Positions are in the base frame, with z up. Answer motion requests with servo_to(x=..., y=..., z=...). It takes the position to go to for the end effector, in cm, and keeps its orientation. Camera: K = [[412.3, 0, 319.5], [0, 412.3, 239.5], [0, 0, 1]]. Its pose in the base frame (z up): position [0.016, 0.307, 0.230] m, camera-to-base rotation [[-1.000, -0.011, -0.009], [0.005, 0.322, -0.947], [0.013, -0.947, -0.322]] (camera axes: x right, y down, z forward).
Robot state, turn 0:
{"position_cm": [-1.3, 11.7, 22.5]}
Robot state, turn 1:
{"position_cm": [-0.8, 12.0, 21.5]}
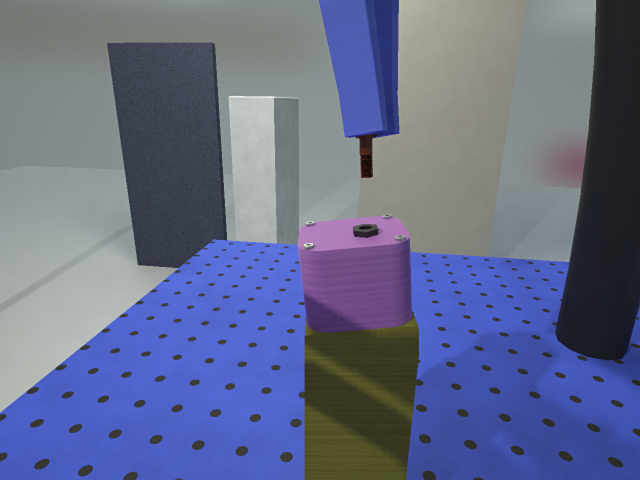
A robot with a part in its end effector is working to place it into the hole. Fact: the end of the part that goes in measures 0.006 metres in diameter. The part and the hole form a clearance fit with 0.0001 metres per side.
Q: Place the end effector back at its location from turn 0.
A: servo_to(x=-1.3, y=11.7, z=22.5)
